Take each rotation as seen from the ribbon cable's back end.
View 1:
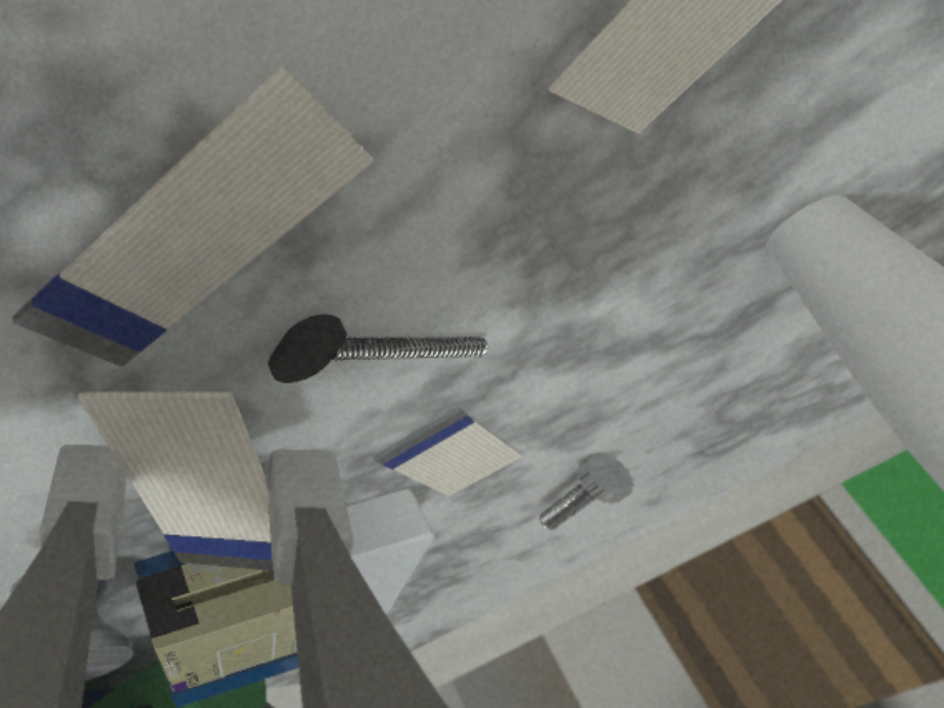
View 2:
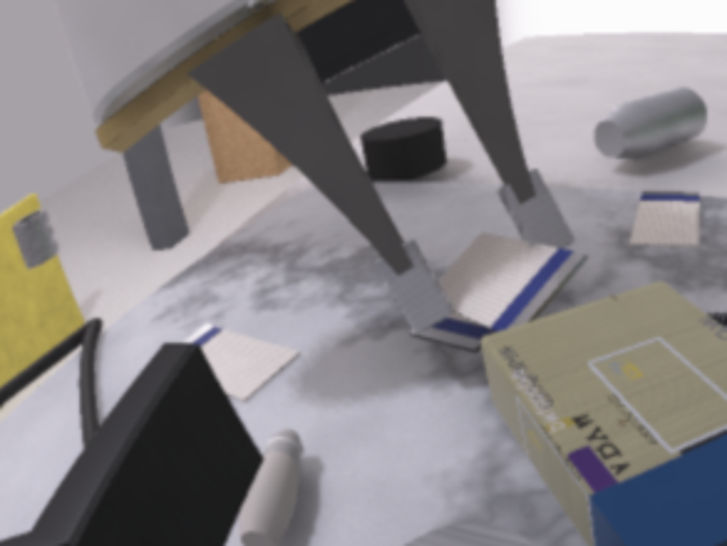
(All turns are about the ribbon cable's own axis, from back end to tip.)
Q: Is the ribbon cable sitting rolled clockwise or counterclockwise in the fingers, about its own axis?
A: clockwise
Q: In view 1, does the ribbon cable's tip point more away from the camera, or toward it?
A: away
